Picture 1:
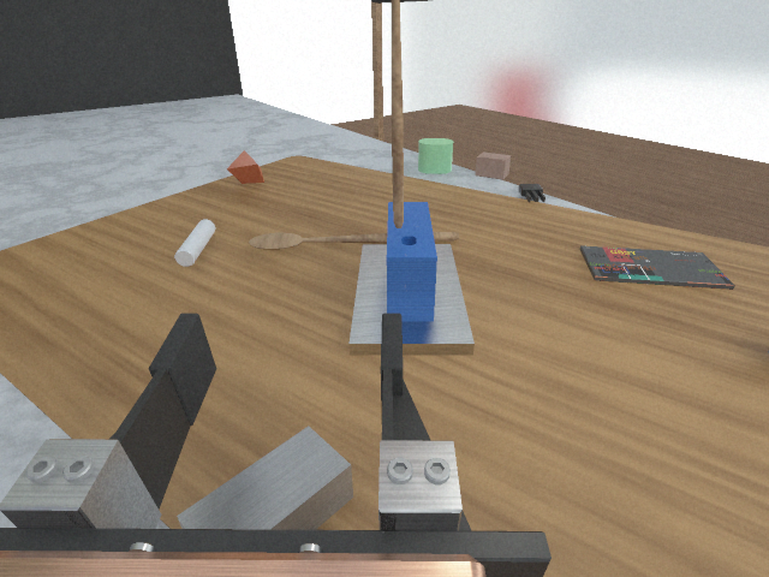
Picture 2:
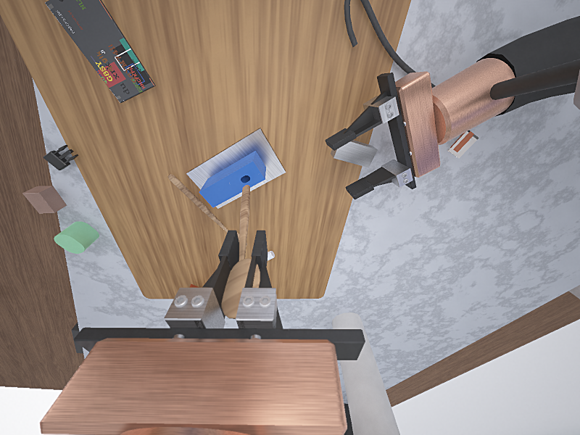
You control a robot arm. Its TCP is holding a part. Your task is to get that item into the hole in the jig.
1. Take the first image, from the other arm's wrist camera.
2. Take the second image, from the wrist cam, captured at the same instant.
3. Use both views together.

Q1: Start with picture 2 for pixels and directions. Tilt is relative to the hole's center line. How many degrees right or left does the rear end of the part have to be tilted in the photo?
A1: 4° left.
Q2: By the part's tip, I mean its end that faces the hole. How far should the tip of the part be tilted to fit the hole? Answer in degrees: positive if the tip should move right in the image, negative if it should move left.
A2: +4°
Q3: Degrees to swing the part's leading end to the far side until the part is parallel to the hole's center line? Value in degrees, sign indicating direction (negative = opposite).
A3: -3
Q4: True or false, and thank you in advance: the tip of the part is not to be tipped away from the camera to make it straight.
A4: True
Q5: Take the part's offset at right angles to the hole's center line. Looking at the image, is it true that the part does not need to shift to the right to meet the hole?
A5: Yes
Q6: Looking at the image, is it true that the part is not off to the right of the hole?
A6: No
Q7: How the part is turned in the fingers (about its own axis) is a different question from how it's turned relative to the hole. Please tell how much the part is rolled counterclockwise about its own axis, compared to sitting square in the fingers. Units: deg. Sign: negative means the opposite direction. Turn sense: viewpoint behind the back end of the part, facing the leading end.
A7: 28
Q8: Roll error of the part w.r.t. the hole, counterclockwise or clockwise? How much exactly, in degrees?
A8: 0 degrees
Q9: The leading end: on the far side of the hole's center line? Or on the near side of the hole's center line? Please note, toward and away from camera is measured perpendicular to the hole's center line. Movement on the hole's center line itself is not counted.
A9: far side
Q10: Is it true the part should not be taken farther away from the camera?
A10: Yes
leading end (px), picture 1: (398, 226)
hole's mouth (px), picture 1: (409, 240)
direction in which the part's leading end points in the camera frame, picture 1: [0.03, 0.81, 0.59]
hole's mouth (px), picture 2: (245, 179)
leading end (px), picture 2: (246, 186)
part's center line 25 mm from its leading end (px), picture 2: (245, 196)
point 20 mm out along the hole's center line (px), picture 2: (243, 186)
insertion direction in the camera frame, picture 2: [-0.06, -0.57, 0.82]
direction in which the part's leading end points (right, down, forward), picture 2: [-0.15, -0.54, 0.83]
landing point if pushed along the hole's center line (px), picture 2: (247, 183)
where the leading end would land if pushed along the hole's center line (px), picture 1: (398, 239)
